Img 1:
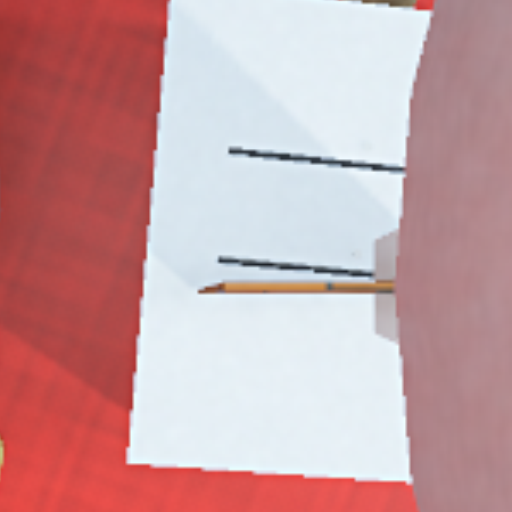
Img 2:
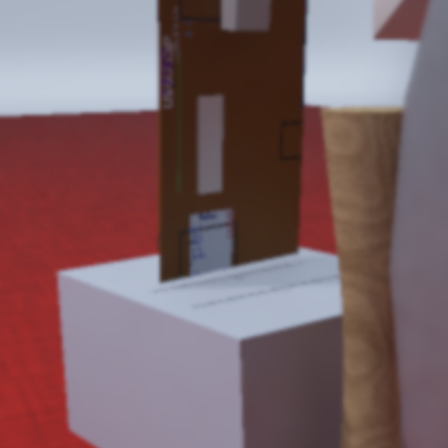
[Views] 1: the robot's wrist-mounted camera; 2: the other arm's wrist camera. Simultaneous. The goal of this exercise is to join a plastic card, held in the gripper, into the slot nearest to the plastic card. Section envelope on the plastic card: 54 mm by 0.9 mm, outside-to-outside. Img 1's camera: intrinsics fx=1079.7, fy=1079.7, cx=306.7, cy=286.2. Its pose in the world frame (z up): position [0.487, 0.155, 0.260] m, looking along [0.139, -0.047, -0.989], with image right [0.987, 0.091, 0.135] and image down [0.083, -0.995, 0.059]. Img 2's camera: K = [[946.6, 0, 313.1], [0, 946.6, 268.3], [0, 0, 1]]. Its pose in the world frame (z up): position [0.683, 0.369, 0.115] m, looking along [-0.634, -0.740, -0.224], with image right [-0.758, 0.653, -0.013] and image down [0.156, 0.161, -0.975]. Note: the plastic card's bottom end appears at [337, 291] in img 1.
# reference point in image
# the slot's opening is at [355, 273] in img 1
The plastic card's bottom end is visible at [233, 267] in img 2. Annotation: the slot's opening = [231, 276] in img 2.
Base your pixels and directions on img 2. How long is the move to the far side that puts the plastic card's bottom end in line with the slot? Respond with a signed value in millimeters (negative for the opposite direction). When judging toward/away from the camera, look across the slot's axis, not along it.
-5.2
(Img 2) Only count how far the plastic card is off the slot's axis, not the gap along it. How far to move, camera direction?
5.2 mm toward the camera.
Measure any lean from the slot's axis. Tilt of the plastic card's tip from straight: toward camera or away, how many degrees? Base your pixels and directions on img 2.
Away, 3°
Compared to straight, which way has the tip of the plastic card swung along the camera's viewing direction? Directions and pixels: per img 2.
Away from the camera
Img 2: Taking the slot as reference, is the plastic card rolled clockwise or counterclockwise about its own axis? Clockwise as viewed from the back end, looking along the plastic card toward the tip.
Counterclockwise
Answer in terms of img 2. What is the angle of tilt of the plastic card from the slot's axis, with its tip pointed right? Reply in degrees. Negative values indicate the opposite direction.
-3
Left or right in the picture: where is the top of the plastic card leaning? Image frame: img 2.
Right
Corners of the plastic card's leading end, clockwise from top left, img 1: [205, 289], [464, 289], [464, 293], [205, 294]
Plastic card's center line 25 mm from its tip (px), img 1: [360, 290]
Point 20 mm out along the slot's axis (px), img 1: [375, 278]
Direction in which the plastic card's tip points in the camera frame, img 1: [-0.13, 0.01, 0.99]
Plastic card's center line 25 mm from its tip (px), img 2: [234, 184]
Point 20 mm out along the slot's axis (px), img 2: [229, 208]
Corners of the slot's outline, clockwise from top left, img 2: [153, 290], [298, 262], [301, 263], [155, 291]
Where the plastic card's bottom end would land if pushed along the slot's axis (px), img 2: [233, 272]
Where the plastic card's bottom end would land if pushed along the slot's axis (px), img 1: [336, 291]
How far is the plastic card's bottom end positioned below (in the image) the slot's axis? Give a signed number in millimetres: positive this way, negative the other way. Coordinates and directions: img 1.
3.6
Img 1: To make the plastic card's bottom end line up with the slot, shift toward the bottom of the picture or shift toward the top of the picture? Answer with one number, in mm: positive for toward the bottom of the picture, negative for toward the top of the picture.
-3.6
